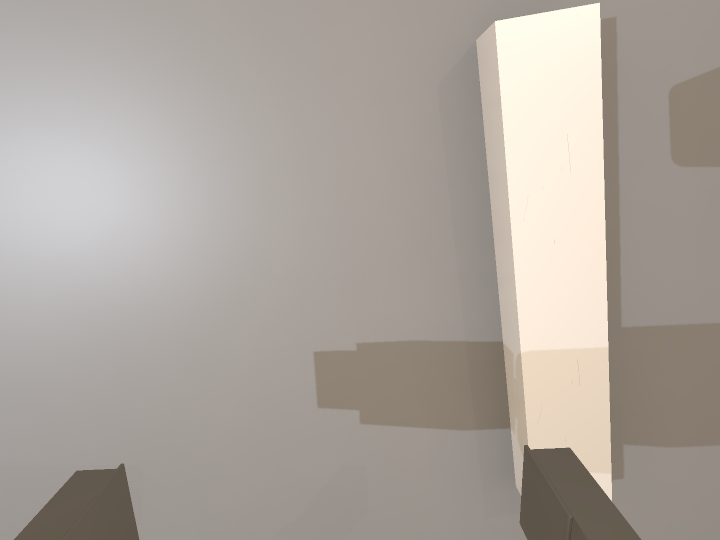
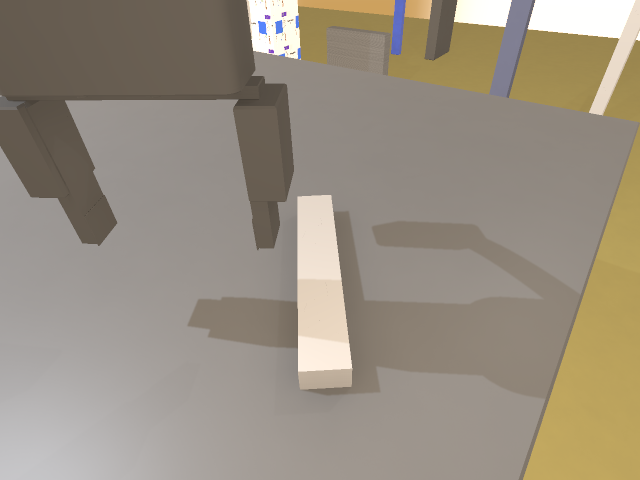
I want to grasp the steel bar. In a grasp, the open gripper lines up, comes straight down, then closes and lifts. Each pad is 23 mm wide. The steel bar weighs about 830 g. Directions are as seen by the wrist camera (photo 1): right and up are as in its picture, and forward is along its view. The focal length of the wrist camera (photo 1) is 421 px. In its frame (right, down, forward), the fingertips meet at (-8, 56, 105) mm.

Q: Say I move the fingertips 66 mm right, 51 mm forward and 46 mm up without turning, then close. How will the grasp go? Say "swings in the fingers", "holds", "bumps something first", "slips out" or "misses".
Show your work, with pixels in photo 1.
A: Open fingertips: (385, 302) and (647, 290)
Their height above the table: 8 mm
Way in: clear.
The fingers overlap it by 11 mm from their tips.
Width at the pads: 31 mm
Once gripped, the pads press on it head-on.
Weight: about 830 g
Center of mass: (549, 292), 2 mm horizontally from the middle of where it's gripped
The pads can hold that.
Answer: holds
